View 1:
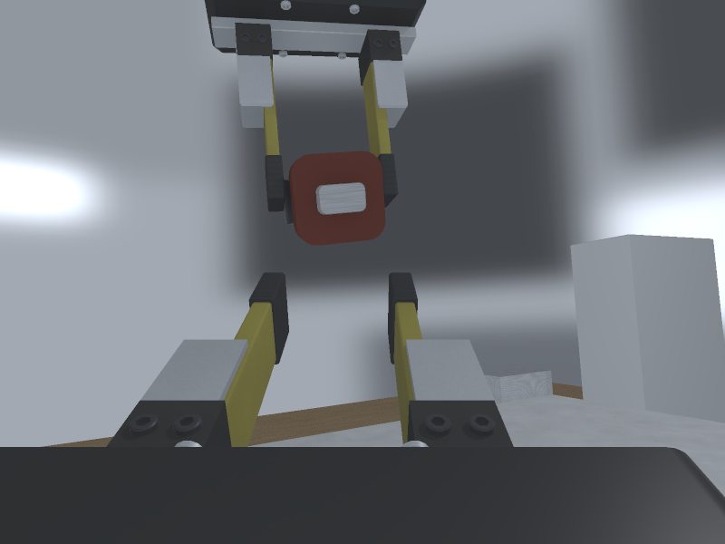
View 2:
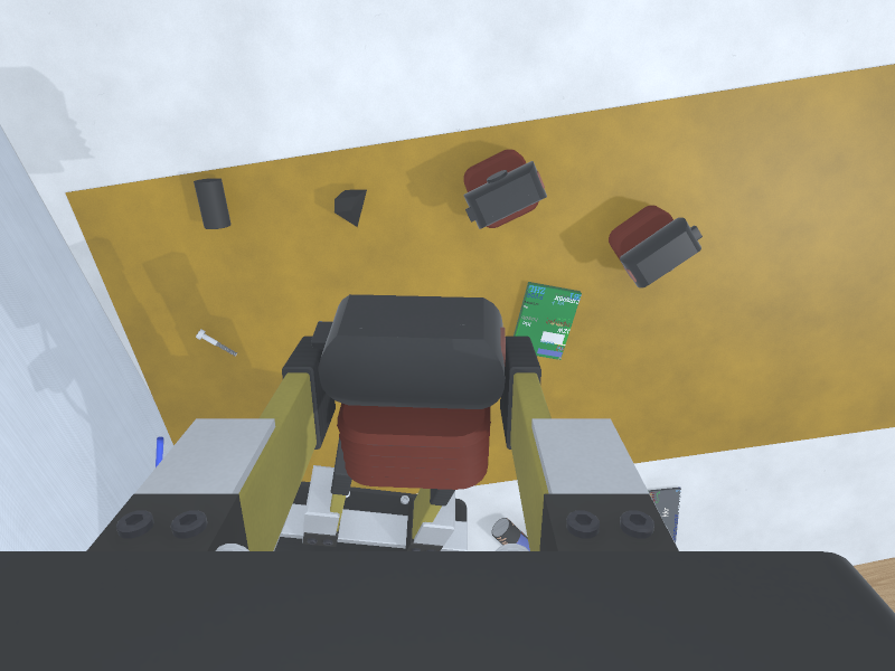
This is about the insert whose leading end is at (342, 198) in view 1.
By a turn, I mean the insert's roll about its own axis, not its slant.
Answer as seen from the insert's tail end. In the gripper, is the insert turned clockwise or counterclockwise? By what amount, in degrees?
clockwise, 3 degrees

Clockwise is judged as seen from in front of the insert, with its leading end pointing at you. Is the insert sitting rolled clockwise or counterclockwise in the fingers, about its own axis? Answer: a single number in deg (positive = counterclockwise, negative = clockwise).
+3
